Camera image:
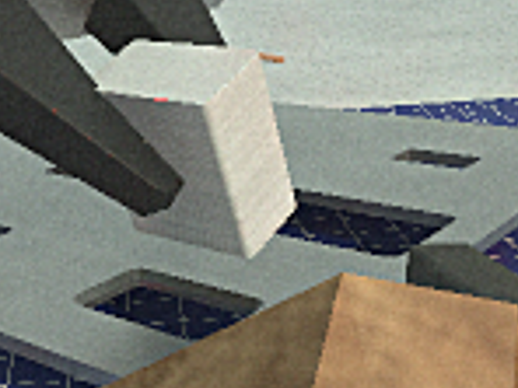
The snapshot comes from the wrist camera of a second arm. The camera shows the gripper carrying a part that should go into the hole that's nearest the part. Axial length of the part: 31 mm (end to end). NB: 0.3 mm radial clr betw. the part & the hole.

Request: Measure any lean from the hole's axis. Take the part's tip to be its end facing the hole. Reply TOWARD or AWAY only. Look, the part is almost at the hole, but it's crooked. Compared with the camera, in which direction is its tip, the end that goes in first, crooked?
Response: AWAY
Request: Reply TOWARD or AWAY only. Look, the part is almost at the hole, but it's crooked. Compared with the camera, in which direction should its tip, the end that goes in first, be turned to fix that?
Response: TOWARD
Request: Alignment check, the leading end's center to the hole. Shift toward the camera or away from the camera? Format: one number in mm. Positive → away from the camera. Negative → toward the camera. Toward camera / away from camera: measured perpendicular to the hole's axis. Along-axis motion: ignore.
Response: -14.1
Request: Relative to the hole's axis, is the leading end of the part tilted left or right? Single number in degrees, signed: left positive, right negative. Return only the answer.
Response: -13
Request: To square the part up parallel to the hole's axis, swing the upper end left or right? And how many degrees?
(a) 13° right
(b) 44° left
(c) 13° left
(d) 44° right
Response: a
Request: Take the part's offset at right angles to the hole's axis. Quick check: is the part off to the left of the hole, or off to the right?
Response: It's off to the right.
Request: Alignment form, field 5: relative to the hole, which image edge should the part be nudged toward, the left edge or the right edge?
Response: Left edge
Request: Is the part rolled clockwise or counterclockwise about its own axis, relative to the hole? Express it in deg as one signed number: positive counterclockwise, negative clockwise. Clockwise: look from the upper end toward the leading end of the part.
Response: 0
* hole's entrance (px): (165, 301)
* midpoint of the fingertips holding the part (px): (215, 179)
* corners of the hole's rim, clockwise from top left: (76, 299), (137, 270), (259, 303), (199, 338)
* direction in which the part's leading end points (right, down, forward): [0.30, 0.75, 0.59]
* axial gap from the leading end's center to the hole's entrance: 9.9 mm
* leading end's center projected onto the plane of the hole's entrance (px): (215, 268)
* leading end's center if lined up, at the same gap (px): (162, 247)
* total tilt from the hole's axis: 22°
